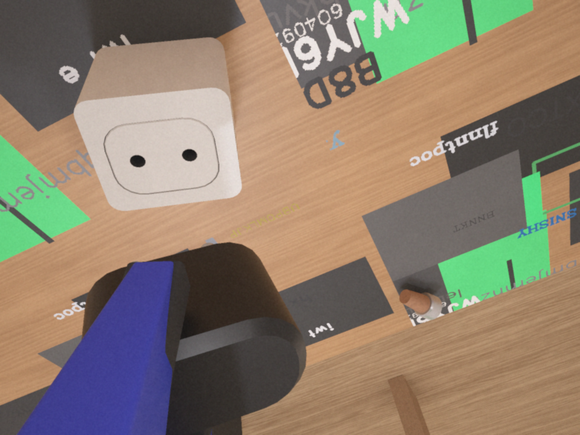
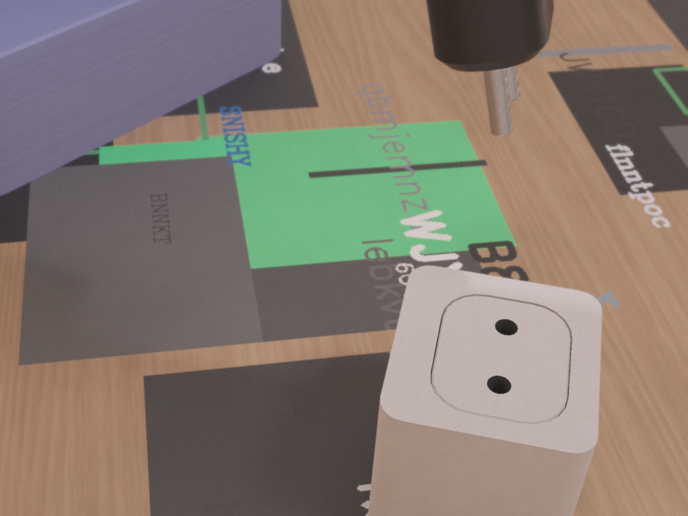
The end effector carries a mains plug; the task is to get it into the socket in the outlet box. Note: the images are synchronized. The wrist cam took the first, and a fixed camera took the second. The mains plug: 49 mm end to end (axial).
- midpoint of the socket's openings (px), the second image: (502, 355)
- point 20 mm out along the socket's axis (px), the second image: (516, 293)
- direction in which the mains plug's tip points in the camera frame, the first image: [-0.32, -0.40, 0.86]
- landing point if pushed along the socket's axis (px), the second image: (468, 326)
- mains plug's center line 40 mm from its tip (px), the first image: (193, 357)
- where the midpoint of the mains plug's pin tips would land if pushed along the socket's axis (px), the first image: (178, 135)
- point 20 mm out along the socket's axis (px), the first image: (160, 191)
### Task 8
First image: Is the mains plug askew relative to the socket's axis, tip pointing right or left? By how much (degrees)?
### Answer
left, 7 deg
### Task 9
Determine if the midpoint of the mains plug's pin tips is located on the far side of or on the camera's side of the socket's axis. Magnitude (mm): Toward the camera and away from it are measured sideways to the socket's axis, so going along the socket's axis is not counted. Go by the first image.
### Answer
camera's side, 10.6 mm
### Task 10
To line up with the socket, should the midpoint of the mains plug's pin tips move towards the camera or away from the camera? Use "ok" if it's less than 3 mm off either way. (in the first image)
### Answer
away
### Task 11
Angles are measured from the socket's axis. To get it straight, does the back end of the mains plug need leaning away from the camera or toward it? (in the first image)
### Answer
Away from the camera
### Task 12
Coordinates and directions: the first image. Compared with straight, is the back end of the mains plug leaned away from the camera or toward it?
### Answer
Toward the camera
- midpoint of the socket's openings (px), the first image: (163, 158)
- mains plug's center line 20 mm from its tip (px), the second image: (494, 19)
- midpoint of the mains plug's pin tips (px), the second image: (506, 115)
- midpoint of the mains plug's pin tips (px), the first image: (172, 258)
